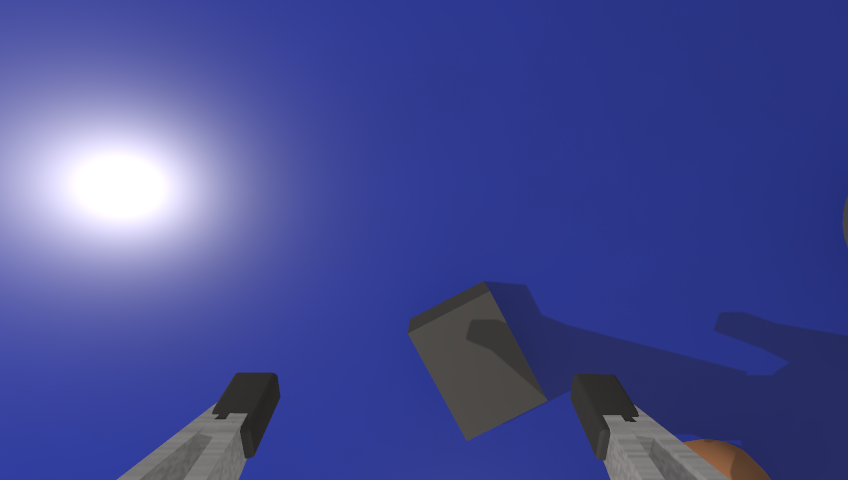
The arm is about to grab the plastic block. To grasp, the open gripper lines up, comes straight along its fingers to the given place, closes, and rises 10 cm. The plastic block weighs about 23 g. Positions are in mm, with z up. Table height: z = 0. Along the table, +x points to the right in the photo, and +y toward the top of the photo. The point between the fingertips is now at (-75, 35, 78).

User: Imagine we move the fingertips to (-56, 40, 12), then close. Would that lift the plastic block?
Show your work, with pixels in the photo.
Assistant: Open fingertips: (393, 293) and (565, 293)
Their height above the table: 12 mm
Way in: clear.
The fingers overlap it by 7 mm from their tips.
They meet a corner or a slope.
That's too steep for friction to hold.
Answer: No

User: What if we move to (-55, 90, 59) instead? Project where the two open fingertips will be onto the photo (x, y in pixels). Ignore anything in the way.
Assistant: (379, 133) and (635, 133)

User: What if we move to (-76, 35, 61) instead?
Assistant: (301, 356) and (547, 357)

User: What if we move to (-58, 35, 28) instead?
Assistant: (381, 320) and (573, 321)
